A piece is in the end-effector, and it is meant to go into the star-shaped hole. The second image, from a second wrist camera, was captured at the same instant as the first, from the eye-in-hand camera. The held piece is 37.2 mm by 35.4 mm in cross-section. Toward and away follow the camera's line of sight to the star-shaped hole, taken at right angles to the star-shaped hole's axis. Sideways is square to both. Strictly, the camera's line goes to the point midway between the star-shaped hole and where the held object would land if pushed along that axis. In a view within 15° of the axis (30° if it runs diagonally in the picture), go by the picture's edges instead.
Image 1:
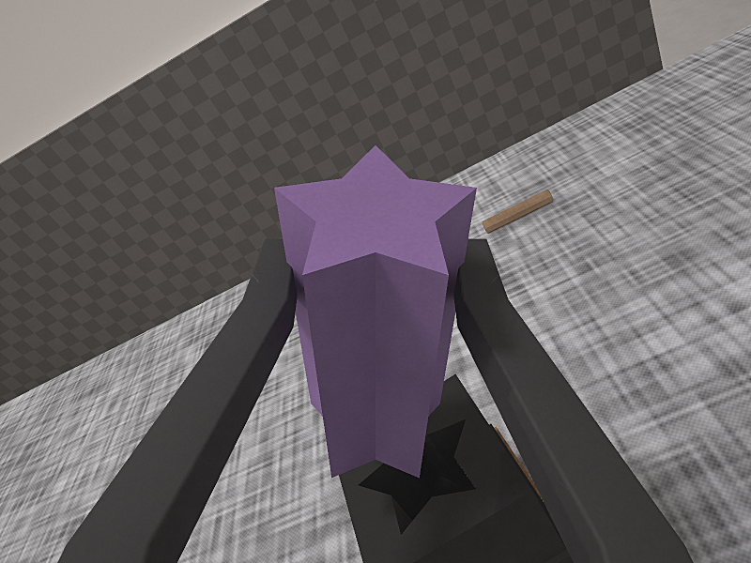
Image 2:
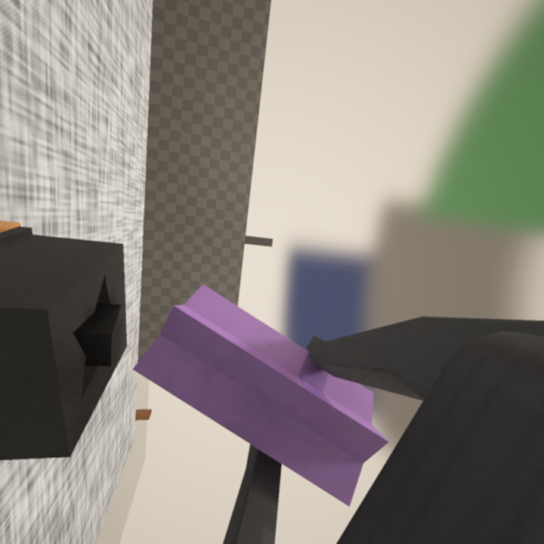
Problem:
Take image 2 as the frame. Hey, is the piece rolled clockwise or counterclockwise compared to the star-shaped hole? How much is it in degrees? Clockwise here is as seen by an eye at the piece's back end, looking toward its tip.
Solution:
20° clockwise
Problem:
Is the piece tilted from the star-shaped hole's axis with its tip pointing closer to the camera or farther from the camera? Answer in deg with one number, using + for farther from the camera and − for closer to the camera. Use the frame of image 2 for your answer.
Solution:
4
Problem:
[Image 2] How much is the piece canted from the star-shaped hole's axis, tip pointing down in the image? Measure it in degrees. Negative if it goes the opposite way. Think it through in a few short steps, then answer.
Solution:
Tip at [171, 327]
50 mm back along its center line: [287, 401]
If it were straight, that would be at [302, 333]
The difference has a component of 67.1 px down in the image
At about 2.75 px/mm, that's 67.1 / 2.75 = 24.4 mm
Its back end leans asin(24.4 / 50) = 29° that way, so its tip points up in the image
=> -29
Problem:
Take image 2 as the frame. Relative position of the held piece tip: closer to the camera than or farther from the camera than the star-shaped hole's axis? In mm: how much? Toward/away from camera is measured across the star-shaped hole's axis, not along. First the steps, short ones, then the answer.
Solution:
Image 2: tip at [171, 327], star-shaped hole at [100, 334]
Image 1: tip at [375, 422], star-shaped hole at [418, 467]
Let g be the gap along the axis, d the offset away from image 2's camera, and s the offset downward in image 2
s ≈ -3.1 mm
In image 2 it looks 21.4 mm out along the axis: 0.95 g + 0.32 d = 21.4
In image 1 it looks -2.2 mm across the axis (right is positive): 0.71 d + 0.71 s = -2.2
Solving: g = 22.5 mm, d = 0.0 mm
=> 0.0 mm
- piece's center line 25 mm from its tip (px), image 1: [375, 374]
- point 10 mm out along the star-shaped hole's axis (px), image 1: [404, 448]
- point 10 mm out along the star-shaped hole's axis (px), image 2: [132, 335]
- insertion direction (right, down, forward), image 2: [-0.97, -0.09, -0.21]
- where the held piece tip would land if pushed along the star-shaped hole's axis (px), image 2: [102, 324]
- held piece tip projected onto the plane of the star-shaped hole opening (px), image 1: [409, 467]
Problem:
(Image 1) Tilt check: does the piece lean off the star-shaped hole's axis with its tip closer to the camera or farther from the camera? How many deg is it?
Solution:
24° farther
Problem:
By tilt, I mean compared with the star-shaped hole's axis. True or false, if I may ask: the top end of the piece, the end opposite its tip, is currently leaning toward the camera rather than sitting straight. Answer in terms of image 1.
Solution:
True
